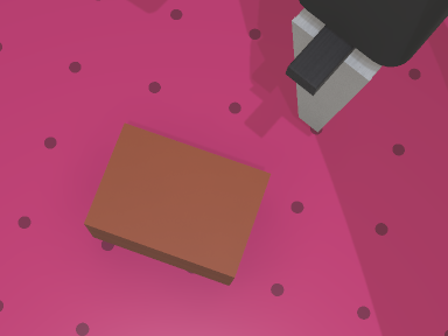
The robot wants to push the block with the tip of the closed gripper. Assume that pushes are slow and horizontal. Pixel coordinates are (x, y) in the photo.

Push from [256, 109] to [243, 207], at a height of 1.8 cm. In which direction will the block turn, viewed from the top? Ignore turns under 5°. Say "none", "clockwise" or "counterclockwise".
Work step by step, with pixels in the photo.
In the photo, it goes mostly down.
The center of mass is at [178, 206].
The push's line passes right of the center of mass.
Pushing down, right of the center of mass, turns it clockwise.
Answer: clockwise
